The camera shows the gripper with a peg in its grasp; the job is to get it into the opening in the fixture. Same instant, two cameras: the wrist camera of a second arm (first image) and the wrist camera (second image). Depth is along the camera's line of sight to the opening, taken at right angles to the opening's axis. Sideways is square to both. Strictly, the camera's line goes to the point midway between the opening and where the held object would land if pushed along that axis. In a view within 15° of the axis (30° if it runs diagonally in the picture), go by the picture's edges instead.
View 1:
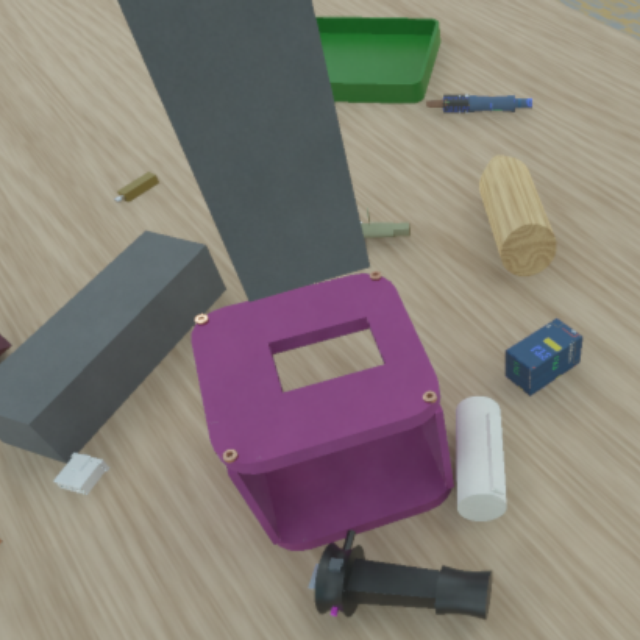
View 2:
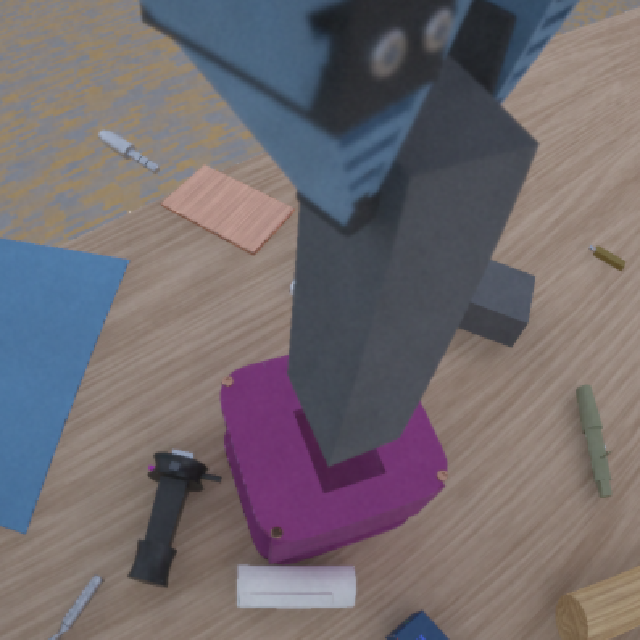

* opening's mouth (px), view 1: (326, 353)
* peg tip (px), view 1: (299, 258)
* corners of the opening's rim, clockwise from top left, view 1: (267, 343), (366, 316), (385, 363), (281, 392)
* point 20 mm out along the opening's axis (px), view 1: (310, 306)
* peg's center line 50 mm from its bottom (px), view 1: (236, 65)
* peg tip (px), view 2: (342, 406)
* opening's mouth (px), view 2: (339, 441)
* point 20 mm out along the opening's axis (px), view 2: (346, 422)
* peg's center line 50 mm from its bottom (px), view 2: (364, 327)
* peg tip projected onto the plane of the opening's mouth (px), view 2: (327, 449)
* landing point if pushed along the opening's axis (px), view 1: (333, 362)
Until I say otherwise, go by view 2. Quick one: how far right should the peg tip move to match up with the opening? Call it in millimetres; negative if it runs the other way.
3.5
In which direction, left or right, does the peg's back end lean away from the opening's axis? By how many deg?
left, 1.1°
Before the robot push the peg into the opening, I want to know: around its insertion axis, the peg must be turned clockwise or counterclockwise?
Clockwise
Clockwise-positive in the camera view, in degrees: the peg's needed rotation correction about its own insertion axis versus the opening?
3.1°
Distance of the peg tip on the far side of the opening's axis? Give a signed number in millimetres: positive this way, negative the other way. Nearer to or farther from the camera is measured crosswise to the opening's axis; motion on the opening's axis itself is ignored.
-4.7
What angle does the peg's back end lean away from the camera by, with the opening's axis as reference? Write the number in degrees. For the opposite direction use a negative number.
-0.9
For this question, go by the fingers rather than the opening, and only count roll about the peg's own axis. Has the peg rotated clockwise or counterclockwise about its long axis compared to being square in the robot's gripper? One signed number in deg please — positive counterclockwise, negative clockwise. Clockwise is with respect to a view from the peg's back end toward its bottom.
-22.2
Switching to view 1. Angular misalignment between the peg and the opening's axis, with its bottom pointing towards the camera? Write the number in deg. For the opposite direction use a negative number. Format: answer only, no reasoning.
-1.4
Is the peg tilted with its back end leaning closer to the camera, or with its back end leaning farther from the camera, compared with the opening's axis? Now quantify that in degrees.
closer, 1.4°
